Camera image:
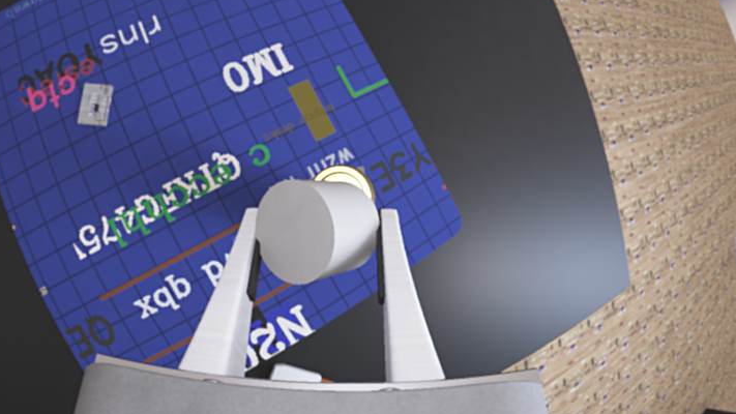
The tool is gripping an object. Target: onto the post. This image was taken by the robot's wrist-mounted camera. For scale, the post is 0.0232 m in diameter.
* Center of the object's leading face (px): [340, 225]
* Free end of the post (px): [339, 196]
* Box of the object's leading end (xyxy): [305, 180, 380, 269]
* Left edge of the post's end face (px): [309, 196]
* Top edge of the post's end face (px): [339, 167]
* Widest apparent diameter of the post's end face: 60 px
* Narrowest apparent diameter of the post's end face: 59 px
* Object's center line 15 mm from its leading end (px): [311, 229]
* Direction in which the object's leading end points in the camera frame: [0.54, 0.07, 0.84]
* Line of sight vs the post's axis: 2°
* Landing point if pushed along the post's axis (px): [341, 223]
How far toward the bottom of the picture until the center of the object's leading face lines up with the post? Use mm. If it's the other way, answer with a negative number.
-9.8
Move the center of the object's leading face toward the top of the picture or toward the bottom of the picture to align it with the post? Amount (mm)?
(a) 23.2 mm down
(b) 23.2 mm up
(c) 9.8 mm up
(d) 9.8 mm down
c
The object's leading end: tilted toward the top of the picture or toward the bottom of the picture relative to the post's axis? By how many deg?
Up, 3°
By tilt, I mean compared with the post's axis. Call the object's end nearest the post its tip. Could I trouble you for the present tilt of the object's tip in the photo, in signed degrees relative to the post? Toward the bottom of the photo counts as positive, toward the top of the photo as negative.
-3°
